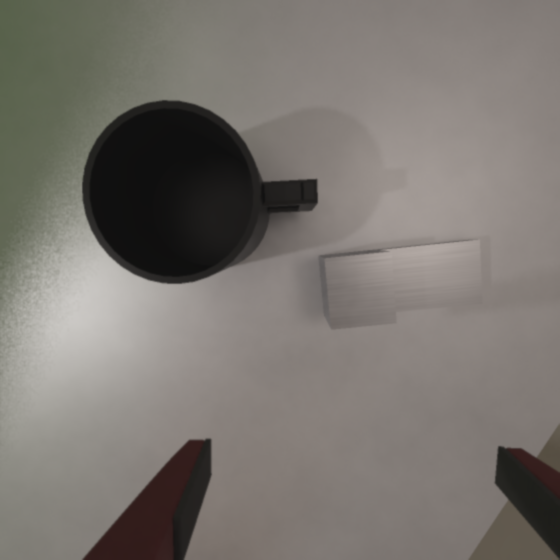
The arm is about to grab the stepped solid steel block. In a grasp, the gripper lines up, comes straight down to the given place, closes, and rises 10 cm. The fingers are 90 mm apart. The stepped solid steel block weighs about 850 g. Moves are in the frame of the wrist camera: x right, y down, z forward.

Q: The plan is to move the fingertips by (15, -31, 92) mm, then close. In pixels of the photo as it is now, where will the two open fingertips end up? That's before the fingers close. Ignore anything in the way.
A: (267, 323) and (422, 326)

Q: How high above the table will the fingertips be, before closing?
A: 47 mm

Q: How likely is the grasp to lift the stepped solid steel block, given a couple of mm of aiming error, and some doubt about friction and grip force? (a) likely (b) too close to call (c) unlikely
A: c
